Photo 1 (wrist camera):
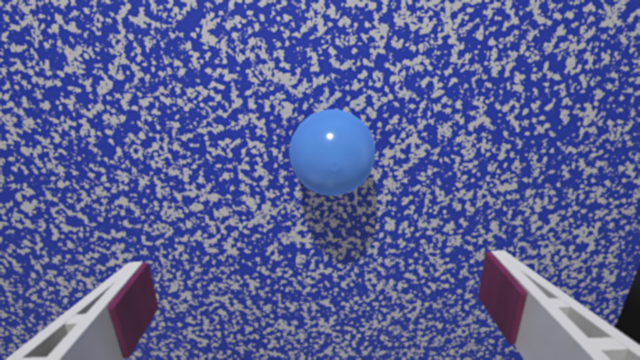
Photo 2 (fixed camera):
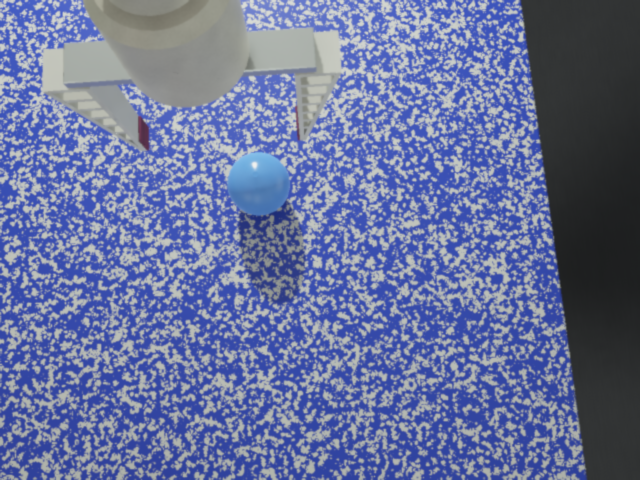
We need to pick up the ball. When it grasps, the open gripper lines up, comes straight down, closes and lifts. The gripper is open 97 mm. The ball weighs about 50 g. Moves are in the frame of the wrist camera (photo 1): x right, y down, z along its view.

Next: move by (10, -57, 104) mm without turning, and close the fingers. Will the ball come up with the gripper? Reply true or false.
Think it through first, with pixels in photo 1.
Open fingertips: (254, 136) and (414, 132)
Their height above the table: 32 mm
Way in: clear.
The fingers overlap it by 21 mm from their tips.
Width at the pads: 51 mm
Once gripped, the pads press on it about 20° from head-on.
Weight: about 50 g
Center of mass: (332, 152), 13 mm horizontally from the middle of where it's gripped
The pads can hold that.
Answer: true
